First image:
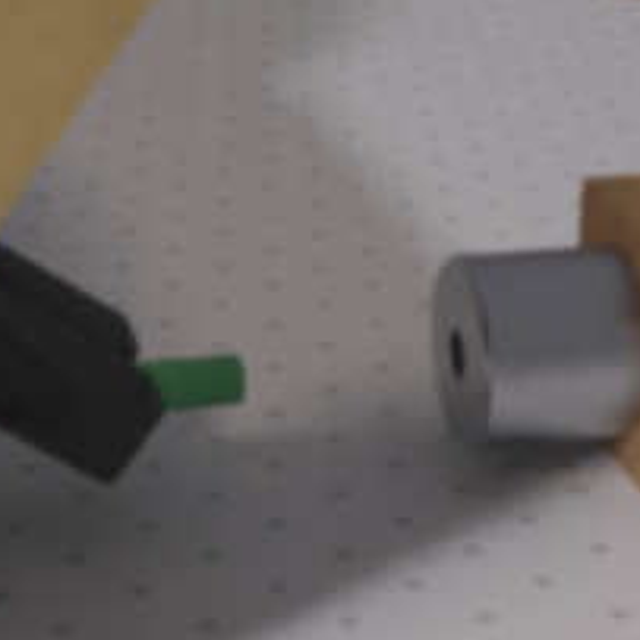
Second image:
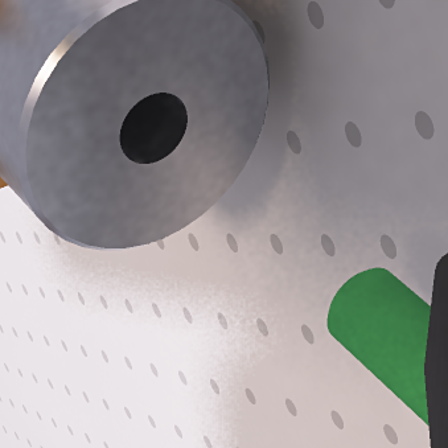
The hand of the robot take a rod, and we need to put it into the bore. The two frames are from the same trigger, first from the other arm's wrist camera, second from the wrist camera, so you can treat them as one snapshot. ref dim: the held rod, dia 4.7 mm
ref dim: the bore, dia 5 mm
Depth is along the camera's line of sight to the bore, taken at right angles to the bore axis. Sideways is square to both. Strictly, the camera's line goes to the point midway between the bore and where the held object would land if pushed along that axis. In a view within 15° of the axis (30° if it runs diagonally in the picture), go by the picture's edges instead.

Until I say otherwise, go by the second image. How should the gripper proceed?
It's lined up and straight, so slide it straight in.
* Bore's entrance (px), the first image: (457, 354)
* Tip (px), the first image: (242, 378)
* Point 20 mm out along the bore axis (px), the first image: (245, 373)
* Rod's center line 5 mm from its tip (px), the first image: (186, 383)
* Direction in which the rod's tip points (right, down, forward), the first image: [0.93, -0.11, 0.34]
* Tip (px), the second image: (356, 300)
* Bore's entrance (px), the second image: (154, 128)
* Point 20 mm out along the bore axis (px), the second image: (345, 300)
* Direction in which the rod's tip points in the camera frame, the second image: [-0.60, -0.59, 0.54]
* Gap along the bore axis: 2.03 cm
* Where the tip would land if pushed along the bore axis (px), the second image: (161, 126)
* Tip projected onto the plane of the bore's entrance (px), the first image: (457, 359)
